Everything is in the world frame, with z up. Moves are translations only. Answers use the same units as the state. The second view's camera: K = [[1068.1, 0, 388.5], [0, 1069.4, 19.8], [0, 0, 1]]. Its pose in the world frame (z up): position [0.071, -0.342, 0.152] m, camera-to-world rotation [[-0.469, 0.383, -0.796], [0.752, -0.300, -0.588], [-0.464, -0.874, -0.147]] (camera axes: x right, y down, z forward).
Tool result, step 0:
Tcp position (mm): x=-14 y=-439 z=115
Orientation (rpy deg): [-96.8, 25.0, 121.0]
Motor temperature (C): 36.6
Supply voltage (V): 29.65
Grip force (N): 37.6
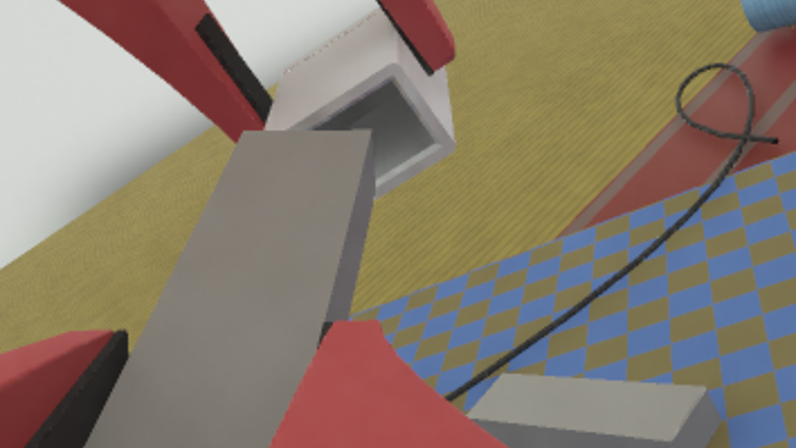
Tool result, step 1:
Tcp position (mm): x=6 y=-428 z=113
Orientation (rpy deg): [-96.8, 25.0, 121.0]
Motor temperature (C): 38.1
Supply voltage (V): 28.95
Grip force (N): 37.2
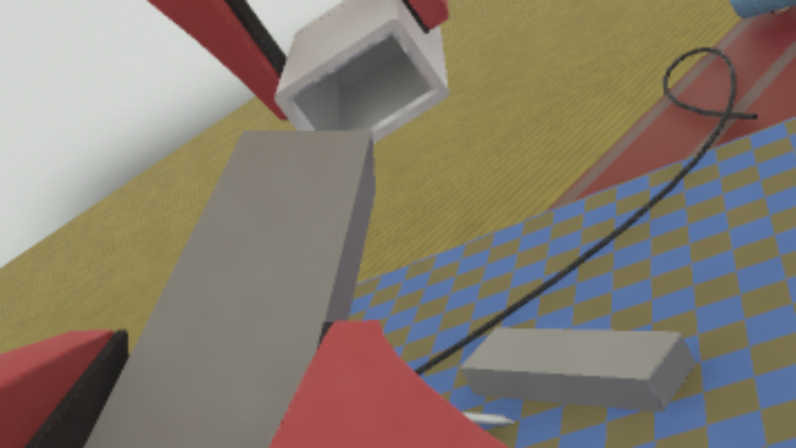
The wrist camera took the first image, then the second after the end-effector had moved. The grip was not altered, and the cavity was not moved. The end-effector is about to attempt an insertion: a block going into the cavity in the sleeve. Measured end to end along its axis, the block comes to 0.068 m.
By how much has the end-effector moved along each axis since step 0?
x=20 y=11 z=-2
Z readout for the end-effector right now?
113 mm
